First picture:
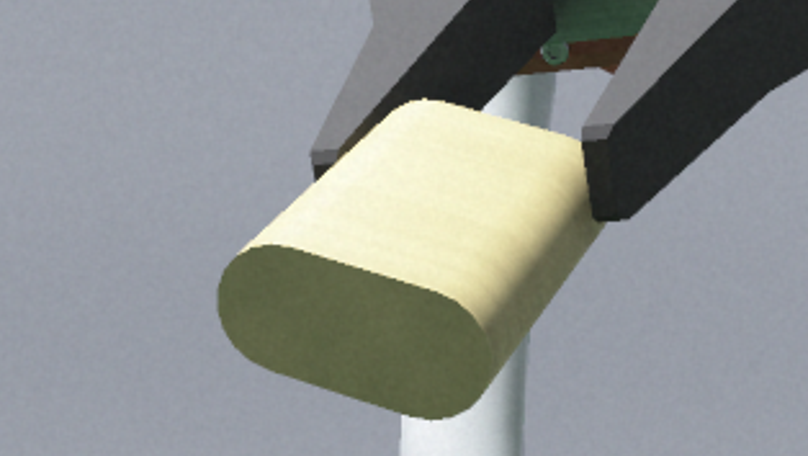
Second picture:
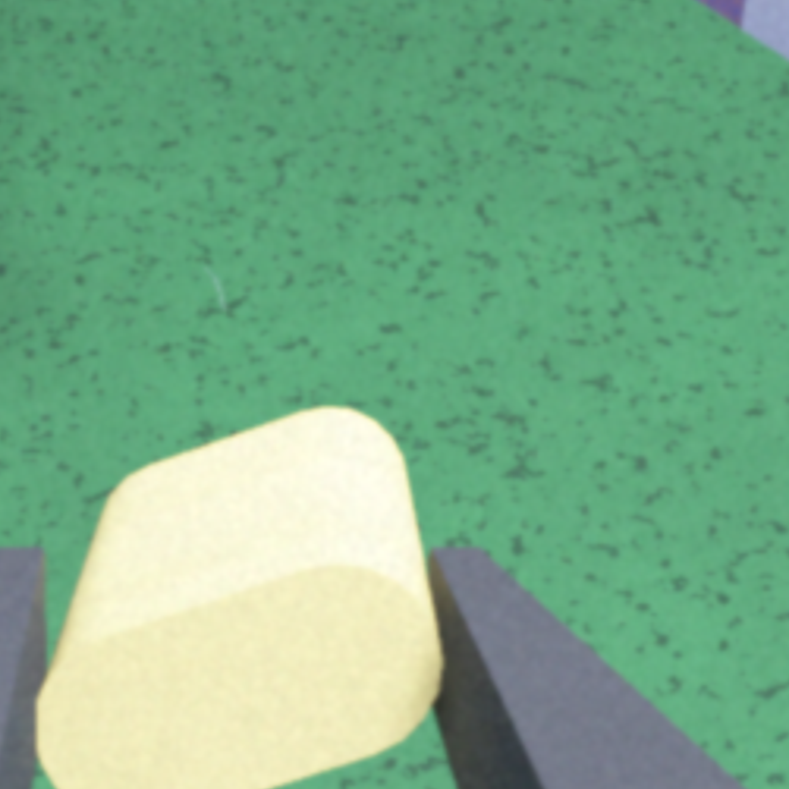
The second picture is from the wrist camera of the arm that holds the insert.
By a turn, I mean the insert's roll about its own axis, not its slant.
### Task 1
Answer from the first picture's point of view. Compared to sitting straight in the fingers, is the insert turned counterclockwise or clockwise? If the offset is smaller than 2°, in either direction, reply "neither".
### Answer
clockwise
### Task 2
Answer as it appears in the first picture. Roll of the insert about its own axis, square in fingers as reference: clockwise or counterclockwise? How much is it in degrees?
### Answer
21° clockwise
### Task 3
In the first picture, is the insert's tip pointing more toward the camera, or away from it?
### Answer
toward
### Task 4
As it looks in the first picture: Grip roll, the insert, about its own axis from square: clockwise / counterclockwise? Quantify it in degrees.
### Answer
21° clockwise
